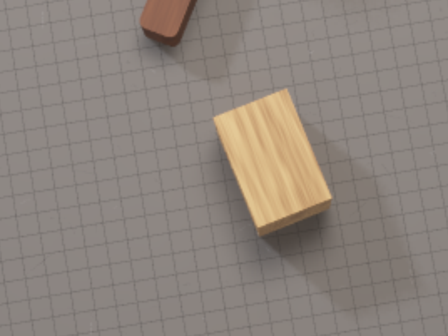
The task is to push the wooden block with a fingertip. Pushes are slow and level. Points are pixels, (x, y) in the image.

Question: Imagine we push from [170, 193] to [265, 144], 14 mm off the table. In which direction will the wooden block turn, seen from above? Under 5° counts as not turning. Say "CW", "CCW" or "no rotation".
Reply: CW
